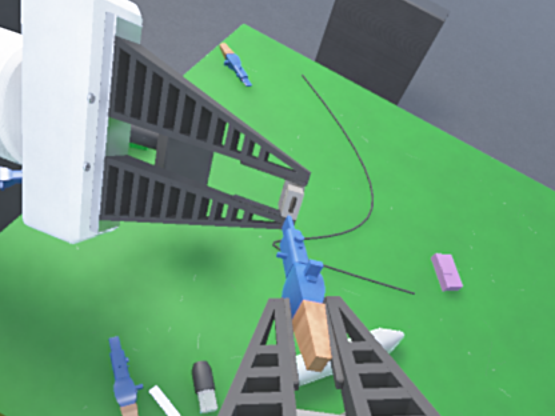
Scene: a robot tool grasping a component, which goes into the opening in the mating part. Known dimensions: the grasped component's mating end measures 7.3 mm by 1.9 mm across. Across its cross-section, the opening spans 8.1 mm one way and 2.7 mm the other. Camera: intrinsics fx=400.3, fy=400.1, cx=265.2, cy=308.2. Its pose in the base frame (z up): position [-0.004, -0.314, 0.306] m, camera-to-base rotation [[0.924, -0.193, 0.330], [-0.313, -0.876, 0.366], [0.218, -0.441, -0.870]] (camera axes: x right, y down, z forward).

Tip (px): (286, 222)
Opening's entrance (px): (292, 205)
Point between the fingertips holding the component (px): (304, 301)
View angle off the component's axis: 34°
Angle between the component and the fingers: 5°
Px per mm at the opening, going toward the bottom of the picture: 2.1
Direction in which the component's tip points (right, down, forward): [-0.09, -0.71, 0.70]

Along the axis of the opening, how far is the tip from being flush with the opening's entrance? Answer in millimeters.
Can't tell exactly from nearly end-on: roughly 13 to 34 mm. A look from the side would help.
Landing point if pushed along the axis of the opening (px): (284, 207)

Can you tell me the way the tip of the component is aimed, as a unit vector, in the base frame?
[0.29, 0.90, -0.32]

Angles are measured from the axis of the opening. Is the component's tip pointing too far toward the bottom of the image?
No

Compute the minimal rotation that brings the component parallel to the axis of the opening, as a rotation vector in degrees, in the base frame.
[-16, 2, -9]

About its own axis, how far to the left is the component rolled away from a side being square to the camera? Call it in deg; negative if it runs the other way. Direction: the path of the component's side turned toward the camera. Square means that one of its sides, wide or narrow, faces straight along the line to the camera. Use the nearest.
-33

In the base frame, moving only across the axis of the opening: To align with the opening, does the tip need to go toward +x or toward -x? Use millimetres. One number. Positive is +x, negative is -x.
+3.5

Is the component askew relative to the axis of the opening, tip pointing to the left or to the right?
Left

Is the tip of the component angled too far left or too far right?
Too far left

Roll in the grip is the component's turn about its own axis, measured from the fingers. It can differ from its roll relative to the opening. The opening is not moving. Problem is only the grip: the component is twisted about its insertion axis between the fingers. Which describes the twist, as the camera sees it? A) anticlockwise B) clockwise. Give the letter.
B

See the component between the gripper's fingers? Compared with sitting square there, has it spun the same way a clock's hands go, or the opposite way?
It has spun the same way as a clock's hands, by 20°.
